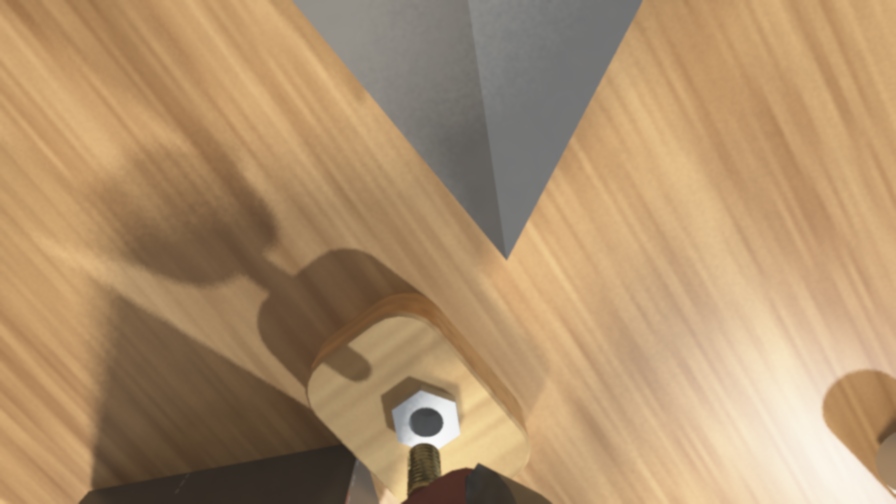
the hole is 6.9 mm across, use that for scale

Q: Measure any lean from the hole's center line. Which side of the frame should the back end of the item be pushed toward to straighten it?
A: Left

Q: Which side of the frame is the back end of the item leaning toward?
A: Right

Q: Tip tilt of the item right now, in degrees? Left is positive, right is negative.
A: +3°
